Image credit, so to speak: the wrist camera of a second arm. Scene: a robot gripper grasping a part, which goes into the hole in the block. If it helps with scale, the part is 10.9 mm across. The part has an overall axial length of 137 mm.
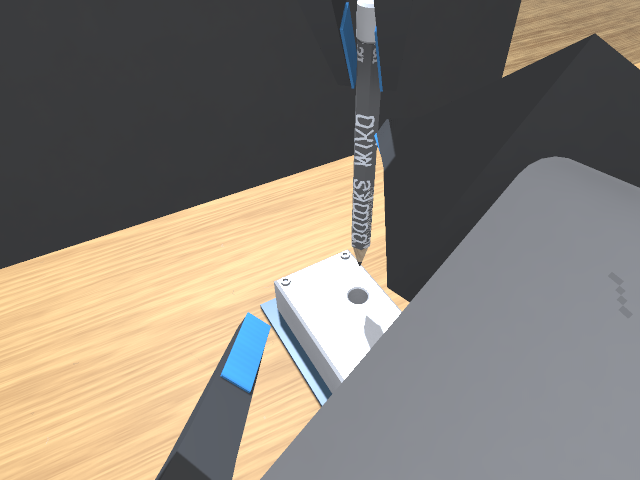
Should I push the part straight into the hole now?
Yes. It's lined up and straight, so slide it straight in.
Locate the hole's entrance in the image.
x=357, y=295
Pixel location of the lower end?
x=359, y=265
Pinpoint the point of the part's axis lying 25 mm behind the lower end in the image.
x=361, y=232
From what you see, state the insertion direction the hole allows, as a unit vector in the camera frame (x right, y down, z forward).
[0.02, 0.71, 0.70]
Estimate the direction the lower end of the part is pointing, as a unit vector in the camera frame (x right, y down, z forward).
[0.02, 0.71, 0.70]
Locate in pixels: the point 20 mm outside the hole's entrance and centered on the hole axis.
x=359, y=272
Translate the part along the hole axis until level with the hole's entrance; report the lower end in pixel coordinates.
x=357, y=295
